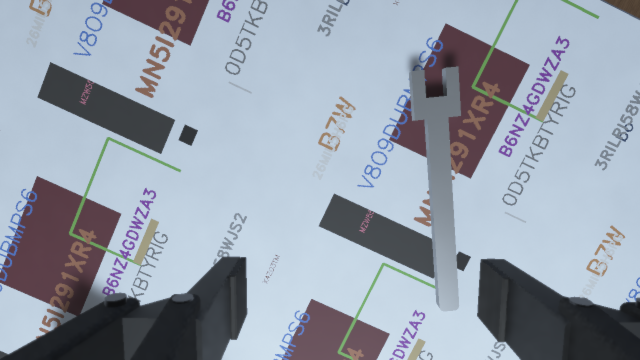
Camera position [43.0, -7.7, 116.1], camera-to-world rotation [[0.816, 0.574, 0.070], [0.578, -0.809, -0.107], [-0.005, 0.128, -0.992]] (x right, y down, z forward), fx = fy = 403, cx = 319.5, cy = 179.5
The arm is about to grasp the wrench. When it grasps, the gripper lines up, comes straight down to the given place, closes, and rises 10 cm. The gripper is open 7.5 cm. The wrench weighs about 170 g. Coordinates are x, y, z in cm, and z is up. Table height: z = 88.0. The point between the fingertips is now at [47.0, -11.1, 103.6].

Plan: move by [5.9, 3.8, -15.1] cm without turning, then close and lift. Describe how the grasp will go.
It's held firmly, and lifts cleanly.

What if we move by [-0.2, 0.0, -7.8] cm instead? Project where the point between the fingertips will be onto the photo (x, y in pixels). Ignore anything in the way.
[343, 225]

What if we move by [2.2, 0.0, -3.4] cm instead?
[397, 284]

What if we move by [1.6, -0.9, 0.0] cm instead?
[385, 334]

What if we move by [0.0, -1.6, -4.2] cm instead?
[330, 277]
